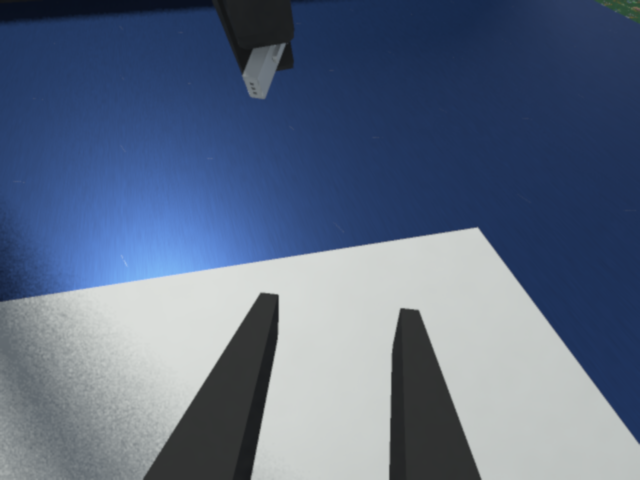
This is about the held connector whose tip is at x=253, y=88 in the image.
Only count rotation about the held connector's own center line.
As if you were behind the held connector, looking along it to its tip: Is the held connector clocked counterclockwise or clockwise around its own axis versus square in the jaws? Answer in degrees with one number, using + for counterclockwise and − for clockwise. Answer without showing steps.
-11

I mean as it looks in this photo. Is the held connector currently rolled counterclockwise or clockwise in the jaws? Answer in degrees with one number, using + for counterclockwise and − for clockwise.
11
